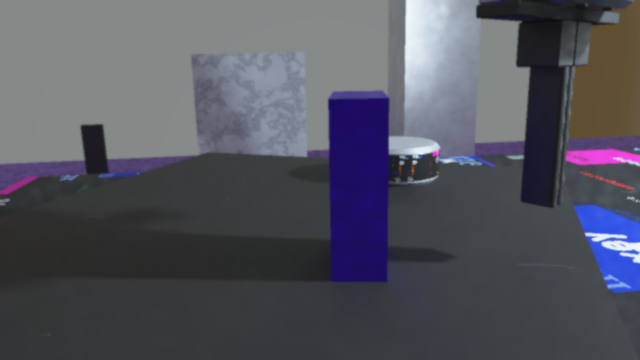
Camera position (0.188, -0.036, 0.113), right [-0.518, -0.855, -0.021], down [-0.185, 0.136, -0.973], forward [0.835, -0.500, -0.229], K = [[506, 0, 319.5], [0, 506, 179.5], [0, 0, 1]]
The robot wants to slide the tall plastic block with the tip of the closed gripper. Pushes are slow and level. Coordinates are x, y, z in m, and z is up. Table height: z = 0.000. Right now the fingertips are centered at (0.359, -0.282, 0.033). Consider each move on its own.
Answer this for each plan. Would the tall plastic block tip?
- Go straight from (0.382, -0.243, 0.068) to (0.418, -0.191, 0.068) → Yes
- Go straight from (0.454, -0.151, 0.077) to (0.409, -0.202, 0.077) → Yes
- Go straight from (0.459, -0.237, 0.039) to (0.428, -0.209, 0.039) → No
